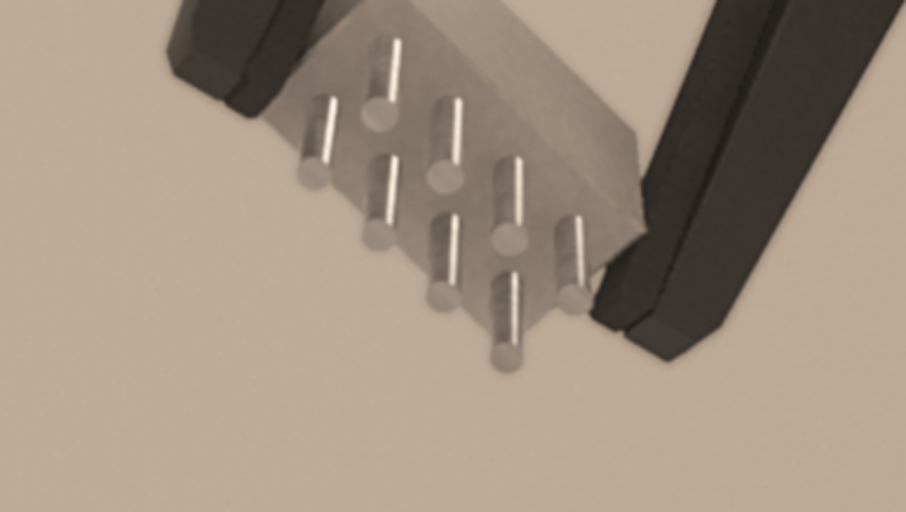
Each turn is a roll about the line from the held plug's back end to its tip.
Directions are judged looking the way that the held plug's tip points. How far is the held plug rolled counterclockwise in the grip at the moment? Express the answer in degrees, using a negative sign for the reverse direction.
14
